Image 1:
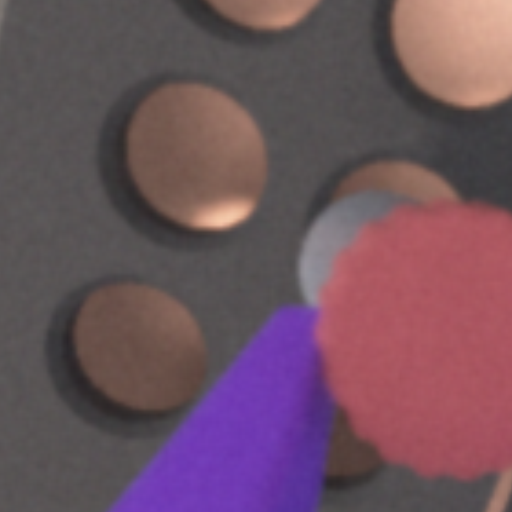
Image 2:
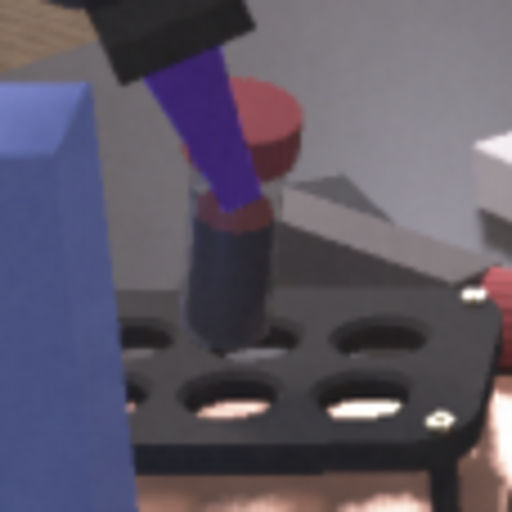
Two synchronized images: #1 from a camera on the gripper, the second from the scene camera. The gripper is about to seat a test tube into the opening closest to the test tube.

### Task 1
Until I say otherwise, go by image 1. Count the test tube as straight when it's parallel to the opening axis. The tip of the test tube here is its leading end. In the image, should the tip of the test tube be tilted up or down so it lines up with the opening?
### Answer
up
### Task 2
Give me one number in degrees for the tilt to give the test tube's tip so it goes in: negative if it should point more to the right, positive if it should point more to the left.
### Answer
-16°
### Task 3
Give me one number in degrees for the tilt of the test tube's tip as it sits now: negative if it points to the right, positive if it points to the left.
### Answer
+16°
